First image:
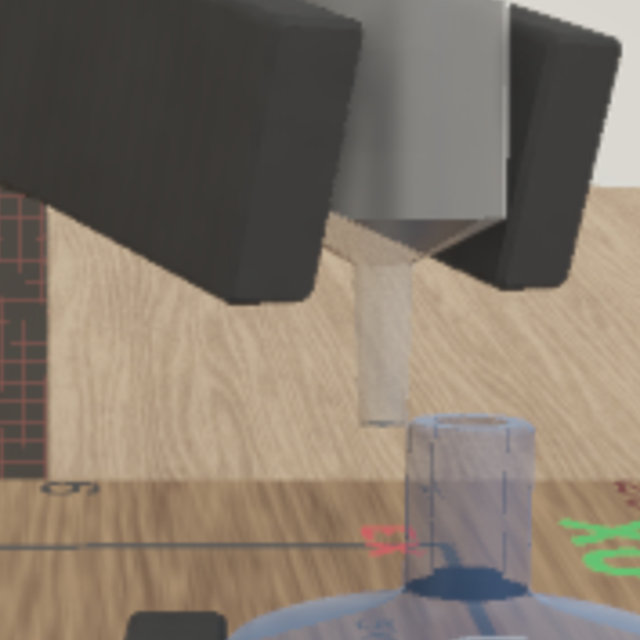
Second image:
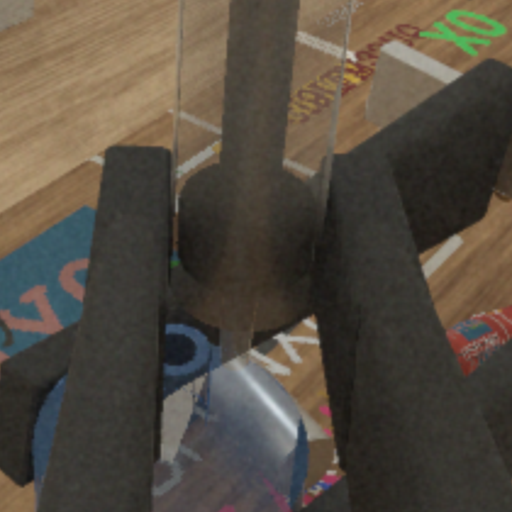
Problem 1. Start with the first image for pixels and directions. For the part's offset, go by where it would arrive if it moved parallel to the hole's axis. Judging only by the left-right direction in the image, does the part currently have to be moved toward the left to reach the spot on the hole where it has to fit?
No
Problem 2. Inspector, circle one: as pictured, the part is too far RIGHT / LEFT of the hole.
Left
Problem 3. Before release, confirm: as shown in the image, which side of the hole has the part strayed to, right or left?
Left
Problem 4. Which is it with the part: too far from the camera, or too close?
Too close to the camera, 3.6 mm.
